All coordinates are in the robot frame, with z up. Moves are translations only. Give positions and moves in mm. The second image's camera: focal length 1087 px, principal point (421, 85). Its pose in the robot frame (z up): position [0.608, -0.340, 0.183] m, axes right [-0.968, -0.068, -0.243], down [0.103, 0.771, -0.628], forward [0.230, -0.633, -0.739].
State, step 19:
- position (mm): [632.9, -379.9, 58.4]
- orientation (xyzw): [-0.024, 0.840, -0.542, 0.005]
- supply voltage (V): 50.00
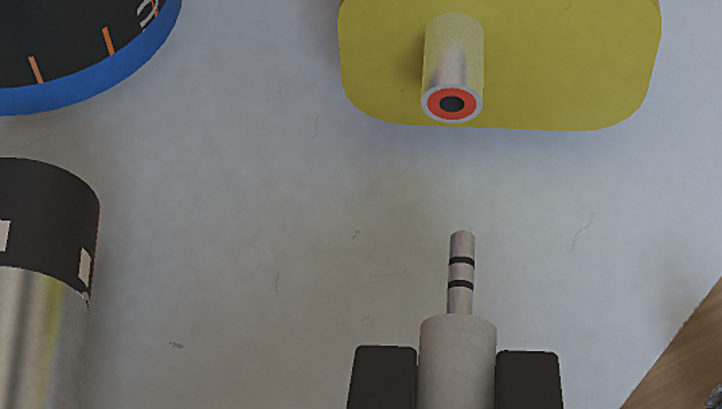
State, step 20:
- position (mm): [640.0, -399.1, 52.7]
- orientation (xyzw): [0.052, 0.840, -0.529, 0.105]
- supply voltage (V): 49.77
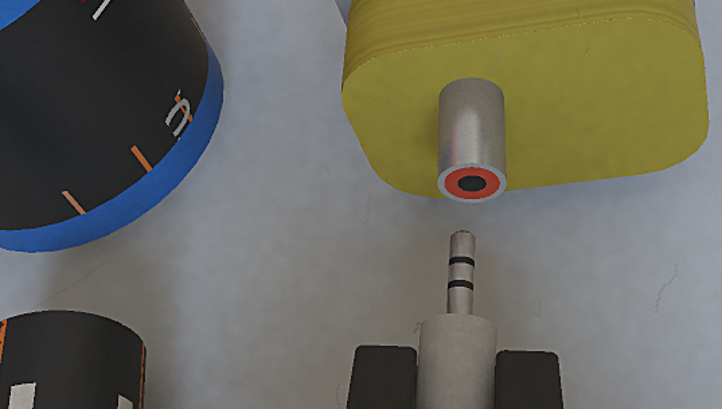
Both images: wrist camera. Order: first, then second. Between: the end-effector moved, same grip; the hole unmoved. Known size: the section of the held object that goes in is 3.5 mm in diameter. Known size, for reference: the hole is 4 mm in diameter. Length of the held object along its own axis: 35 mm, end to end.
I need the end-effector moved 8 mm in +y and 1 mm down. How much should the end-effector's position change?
[0.0, 8.0, -1.0]
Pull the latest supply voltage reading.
49.77 V
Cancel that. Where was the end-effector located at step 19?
[632.9, -379.9, 58.4]
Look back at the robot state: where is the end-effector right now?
[640.0, -399.1, 52.7]
